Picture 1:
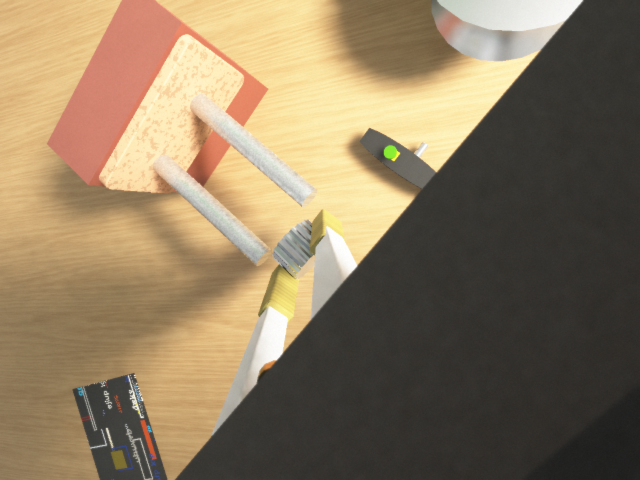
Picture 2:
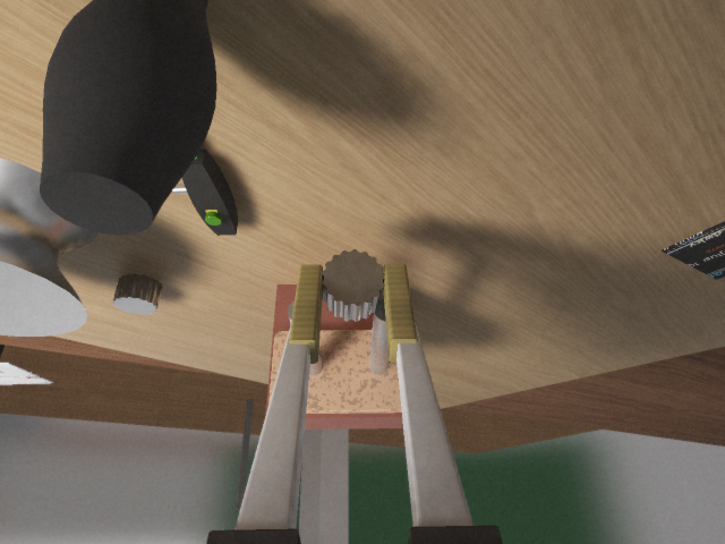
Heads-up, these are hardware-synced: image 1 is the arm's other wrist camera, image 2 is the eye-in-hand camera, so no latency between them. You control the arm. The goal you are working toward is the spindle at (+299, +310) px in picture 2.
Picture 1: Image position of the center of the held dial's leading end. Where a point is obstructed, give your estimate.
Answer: (290, 238)
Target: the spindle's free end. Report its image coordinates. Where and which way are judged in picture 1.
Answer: (309, 198)
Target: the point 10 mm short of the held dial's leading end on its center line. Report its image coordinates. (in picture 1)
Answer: (308, 255)
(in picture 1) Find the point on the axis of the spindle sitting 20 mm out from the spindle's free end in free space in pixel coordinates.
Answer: (349, 232)
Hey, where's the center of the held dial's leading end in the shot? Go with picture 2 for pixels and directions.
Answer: (352, 294)
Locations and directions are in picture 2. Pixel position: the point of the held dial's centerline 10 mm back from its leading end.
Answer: (353, 281)
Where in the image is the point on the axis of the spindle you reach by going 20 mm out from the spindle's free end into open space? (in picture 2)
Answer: (293, 283)
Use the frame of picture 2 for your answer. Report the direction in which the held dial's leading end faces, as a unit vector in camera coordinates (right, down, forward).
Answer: [-0.05, 0.48, 0.88]
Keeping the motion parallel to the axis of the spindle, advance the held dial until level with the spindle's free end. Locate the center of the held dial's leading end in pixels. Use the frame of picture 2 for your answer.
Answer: (352, 297)
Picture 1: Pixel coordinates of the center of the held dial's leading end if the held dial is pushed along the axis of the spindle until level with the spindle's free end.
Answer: (286, 234)
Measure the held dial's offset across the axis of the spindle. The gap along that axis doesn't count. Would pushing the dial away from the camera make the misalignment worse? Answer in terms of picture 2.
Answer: Yes
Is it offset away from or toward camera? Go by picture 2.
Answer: Away
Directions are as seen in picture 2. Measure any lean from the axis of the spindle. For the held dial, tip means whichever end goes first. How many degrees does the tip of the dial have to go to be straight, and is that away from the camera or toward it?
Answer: 2°, toward the camera
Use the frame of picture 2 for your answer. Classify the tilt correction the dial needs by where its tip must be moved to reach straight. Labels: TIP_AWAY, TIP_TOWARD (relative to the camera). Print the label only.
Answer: TIP_TOWARD
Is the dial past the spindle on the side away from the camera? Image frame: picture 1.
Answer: Yes
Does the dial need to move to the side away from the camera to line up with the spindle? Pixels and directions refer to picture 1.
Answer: No
